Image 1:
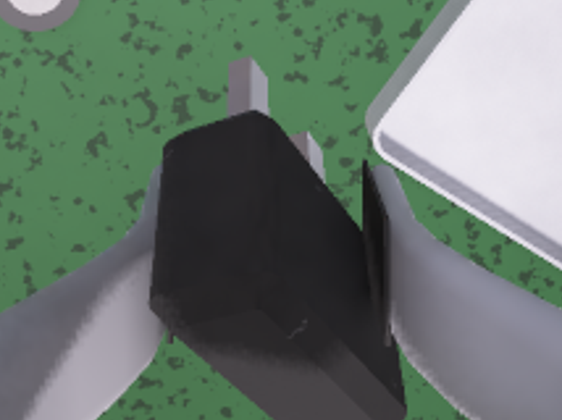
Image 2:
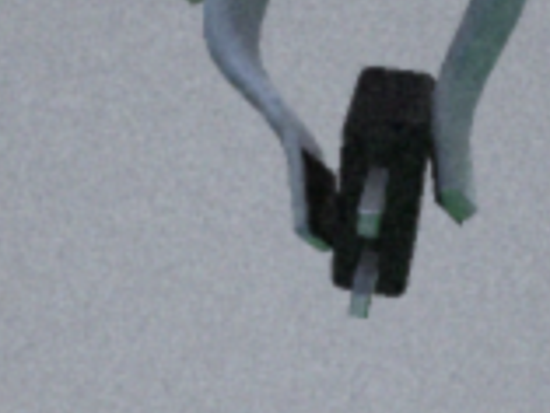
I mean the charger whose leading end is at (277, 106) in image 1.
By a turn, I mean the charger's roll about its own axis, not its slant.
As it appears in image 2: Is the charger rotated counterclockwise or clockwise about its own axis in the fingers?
clockwise
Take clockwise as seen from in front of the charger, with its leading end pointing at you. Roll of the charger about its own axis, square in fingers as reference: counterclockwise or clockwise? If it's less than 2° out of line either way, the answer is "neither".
clockwise
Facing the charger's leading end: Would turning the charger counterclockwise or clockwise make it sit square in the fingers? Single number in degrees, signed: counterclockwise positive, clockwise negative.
27
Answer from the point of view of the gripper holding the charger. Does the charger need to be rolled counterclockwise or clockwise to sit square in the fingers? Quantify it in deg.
clockwise, 27°
